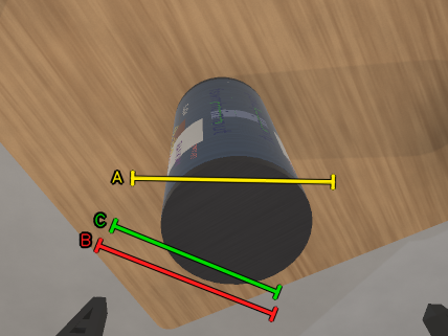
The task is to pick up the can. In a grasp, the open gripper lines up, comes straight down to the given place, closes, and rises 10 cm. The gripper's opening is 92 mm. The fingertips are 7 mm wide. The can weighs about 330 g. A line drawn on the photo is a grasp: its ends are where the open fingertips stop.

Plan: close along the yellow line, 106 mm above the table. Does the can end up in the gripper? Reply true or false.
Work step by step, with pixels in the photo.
Open fingertips: (132, 178) and (333, 182)
Way in: clear.
The fingers overlap it by 16 mm from their tips.
Width at the pads: 61 mm
Once gripped, the pads press on it about 20° from head-on.
Weight: about 330 g
Center of mass: (226, 161), 15 mm horizontally from the middle of where it's gripped
The pads can hold that.
Answer: true
